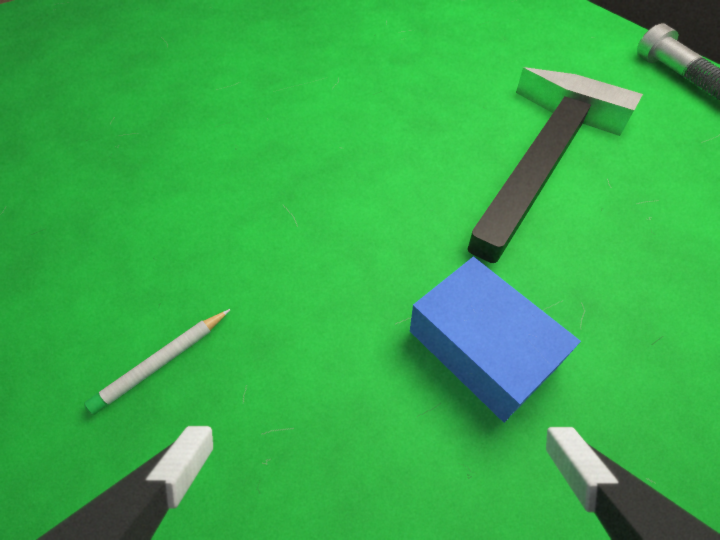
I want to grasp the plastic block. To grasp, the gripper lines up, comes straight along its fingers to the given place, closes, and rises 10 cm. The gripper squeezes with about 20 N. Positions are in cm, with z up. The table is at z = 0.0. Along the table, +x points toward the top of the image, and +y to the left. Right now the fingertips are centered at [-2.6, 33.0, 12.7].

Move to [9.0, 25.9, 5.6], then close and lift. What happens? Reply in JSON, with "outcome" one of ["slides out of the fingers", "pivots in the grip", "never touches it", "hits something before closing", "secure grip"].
{"outcome": "never touches it"}

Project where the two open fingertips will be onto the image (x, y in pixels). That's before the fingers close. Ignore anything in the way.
[420, 251] and [586, 249]

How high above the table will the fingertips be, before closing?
5.6 cm
